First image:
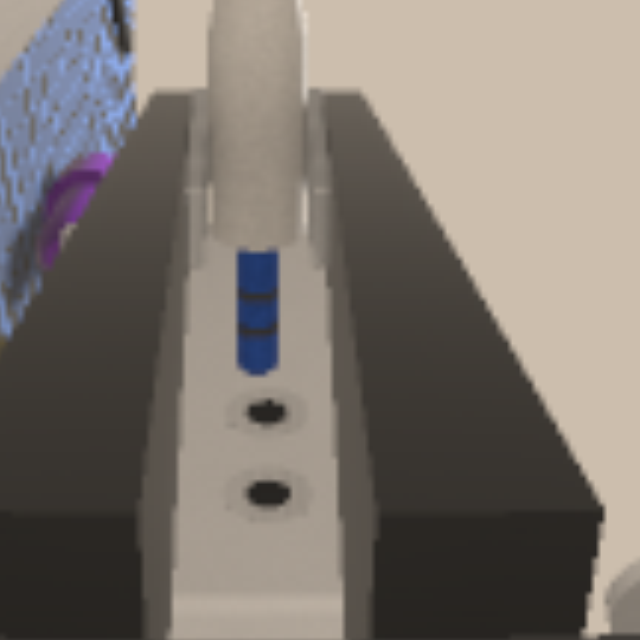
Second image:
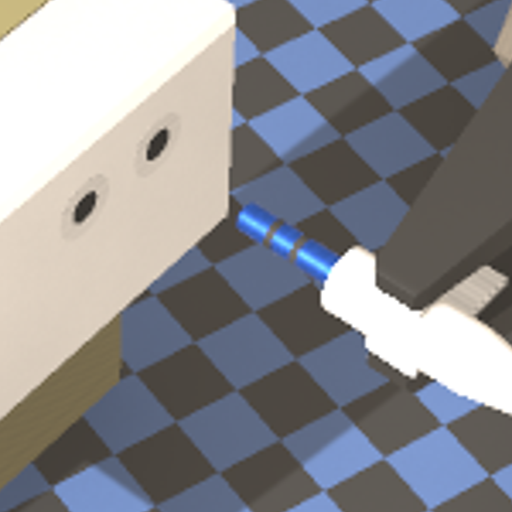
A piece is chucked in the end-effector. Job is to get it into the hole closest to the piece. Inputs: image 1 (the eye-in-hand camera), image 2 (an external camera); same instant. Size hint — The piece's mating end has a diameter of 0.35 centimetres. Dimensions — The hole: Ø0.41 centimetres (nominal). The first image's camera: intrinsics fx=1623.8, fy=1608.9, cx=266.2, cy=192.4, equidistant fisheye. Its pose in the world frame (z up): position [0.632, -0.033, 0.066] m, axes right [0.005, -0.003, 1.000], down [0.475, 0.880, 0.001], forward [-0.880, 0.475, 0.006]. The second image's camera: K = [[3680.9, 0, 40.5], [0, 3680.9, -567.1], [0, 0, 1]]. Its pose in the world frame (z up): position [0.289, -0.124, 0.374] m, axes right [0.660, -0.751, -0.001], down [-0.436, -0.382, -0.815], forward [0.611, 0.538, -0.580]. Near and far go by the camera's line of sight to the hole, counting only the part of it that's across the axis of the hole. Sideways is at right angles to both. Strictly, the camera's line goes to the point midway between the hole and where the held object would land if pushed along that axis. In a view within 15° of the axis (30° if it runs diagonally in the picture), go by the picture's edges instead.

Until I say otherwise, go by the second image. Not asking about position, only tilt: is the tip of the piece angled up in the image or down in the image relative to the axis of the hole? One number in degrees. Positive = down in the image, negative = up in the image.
0
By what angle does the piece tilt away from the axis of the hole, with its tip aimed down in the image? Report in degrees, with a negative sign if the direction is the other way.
0
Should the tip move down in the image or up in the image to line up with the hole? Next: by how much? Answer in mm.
up, 1.4 mm
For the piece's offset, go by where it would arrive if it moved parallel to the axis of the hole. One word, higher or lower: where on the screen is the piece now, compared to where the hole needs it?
lower
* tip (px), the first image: (257, 367)
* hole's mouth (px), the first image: (268, 494)
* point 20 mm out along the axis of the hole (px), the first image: (268, 309)
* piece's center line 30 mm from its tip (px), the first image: (257, 49)
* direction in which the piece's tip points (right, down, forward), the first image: [0.00, 0.88, 0.48]
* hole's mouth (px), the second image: (157, 144)
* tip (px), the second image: (243, 214)
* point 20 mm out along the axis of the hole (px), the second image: (296, 232)
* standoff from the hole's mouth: 13.3 mm
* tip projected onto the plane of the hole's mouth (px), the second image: (151, 155)
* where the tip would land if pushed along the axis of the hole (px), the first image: (257, 487)
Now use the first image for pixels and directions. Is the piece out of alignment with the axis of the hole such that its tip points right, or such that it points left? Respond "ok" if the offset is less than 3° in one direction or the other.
ok
